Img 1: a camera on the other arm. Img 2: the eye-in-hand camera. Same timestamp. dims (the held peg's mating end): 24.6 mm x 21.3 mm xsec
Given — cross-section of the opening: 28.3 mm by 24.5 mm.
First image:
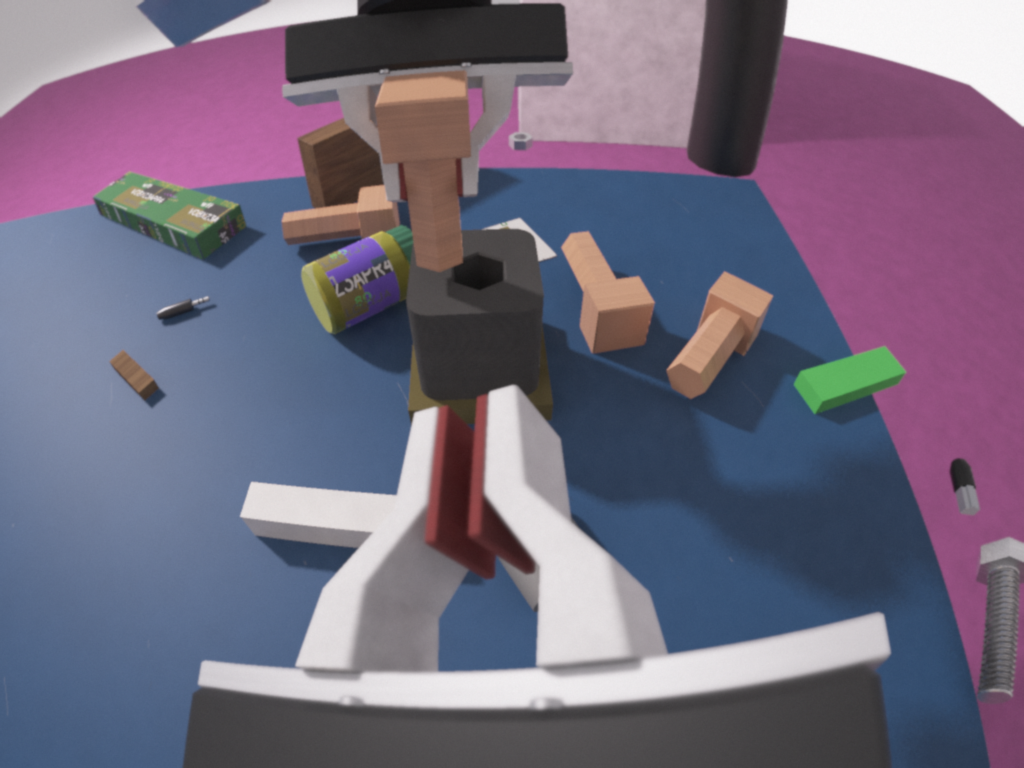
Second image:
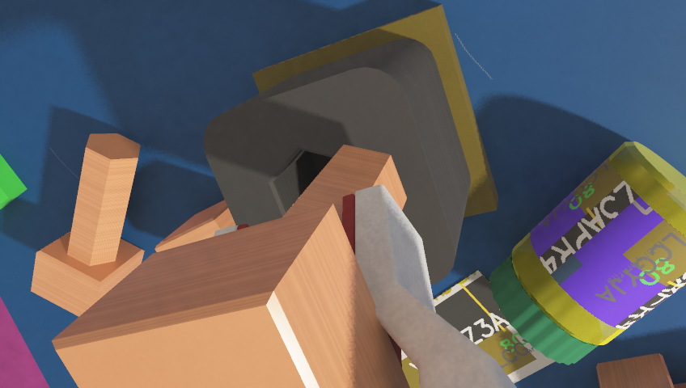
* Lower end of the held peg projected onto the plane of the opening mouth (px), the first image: [441, 275]
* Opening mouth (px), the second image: [316, 195]

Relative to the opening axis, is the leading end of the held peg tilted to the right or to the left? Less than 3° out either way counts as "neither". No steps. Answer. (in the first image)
neither

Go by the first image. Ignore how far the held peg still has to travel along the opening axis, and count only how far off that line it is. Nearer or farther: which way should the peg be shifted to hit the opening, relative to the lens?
Farther

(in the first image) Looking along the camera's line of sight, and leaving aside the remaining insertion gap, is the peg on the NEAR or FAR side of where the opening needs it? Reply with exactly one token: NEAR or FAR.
NEAR

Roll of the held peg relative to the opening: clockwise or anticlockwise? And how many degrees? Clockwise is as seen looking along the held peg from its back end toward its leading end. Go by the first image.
Anticlockwise, 1.4°
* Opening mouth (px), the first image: [478, 270]
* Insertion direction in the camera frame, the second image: [0.27, -0.37, 0.89]
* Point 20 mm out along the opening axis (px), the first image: [477, 236]
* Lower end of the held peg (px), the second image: [360, 187]

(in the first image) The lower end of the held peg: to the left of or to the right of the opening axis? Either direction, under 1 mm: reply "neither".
Left

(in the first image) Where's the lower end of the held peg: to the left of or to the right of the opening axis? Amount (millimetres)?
Left, 18.1 mm
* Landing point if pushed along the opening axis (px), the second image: [370, 172]
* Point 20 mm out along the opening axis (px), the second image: [292, 223]

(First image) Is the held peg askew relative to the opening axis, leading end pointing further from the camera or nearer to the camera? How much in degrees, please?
Nearer, 1.0°

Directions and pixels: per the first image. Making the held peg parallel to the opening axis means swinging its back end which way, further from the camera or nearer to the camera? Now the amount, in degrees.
Nearer, 1.0°
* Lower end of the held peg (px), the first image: [439, 256]
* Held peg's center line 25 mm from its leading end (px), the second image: [335, 229]
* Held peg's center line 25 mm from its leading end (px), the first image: [435, 211]
